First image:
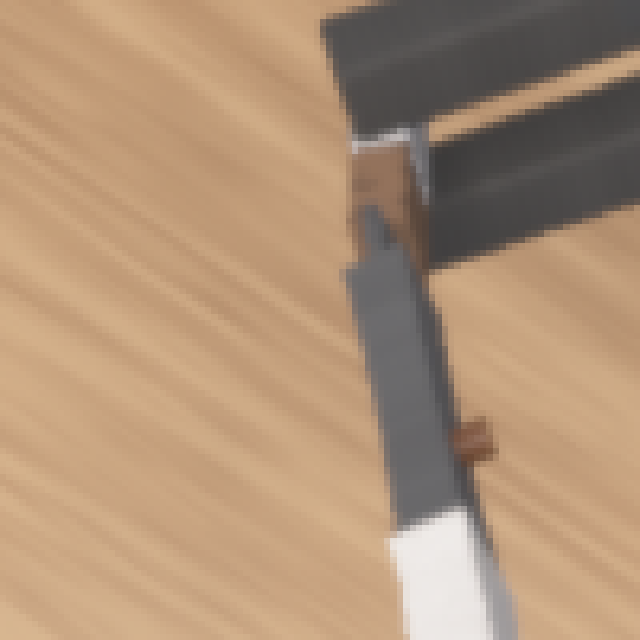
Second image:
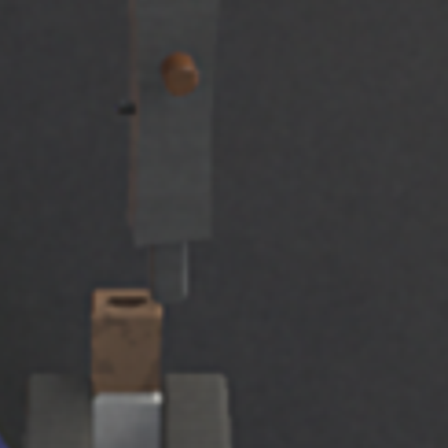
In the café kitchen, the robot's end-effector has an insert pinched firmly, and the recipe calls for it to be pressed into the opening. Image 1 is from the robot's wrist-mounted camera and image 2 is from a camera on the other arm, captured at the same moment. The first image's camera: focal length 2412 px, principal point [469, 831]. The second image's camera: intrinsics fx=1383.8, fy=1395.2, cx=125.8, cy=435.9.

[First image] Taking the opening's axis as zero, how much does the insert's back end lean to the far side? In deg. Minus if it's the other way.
-2

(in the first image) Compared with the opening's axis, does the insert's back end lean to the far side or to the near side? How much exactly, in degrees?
near side, 2°

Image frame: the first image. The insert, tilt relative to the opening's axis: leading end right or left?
left

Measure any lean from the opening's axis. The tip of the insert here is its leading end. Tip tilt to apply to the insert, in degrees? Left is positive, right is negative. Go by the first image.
-8°

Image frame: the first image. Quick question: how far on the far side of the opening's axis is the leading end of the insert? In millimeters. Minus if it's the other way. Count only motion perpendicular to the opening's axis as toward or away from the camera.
-4

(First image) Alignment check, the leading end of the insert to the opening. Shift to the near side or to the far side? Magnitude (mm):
far side, 4 mm

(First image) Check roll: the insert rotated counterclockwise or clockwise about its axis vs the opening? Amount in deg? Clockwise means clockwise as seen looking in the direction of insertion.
Can't tell exactly from this view: somewhere between 1° counterclockwise and 32° counterclockwise. I'd look again from closer, or from another side.

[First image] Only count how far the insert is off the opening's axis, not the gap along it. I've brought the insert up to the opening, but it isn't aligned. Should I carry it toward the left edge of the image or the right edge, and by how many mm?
The right edge, 1 mm

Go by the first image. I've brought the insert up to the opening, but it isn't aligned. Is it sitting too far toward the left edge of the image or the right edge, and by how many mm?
The left edge, 1 mm

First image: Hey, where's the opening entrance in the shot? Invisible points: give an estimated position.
[388, 260]

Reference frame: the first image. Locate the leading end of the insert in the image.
[375, 219]

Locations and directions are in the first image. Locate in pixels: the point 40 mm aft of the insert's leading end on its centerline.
[458, 595]

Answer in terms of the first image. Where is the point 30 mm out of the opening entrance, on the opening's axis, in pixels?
[384, 542]

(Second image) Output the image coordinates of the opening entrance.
[126, 300]

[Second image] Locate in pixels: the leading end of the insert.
[167, 298]

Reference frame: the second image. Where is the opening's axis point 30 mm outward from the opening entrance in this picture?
[126, 5]

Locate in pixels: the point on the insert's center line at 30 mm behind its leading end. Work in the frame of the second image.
[172, 23]

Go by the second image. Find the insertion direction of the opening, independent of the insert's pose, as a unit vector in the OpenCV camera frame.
[0.00, 0.82, 0.58]

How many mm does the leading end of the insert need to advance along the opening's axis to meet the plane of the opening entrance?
0 mm

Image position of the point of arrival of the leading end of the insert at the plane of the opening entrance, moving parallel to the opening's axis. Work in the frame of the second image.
[167, 301]

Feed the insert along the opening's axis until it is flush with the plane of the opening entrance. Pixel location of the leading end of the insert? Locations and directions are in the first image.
[375, 217]
